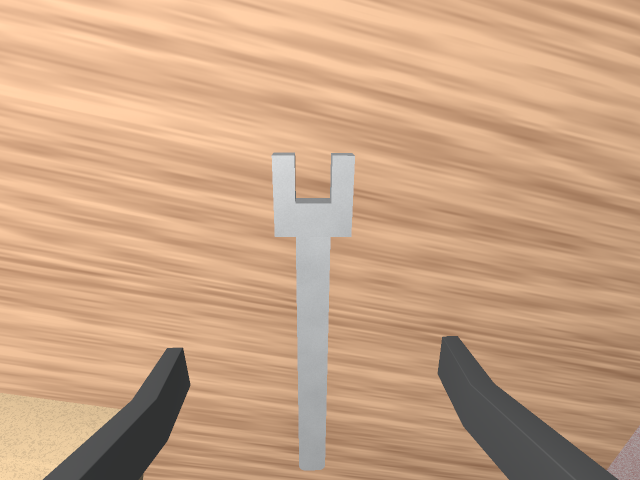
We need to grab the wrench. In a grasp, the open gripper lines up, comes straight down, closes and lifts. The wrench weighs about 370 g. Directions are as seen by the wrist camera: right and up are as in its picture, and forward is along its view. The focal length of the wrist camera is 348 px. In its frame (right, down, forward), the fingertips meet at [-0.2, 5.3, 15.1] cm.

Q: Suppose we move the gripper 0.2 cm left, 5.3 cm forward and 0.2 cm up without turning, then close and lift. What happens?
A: It's held firmly, and lifts cleanly.

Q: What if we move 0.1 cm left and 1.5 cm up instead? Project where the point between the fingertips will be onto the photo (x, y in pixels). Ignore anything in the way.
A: [313, 325]

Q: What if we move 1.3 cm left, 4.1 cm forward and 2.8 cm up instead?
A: [292, 284]

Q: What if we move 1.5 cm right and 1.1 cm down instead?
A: [349, 386]

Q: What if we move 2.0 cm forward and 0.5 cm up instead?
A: [315, 337]

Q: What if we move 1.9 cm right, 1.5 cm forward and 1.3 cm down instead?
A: [354, 376]

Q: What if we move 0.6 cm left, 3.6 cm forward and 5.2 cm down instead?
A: [304, 435]

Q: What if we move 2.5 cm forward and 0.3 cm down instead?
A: [315, 350]
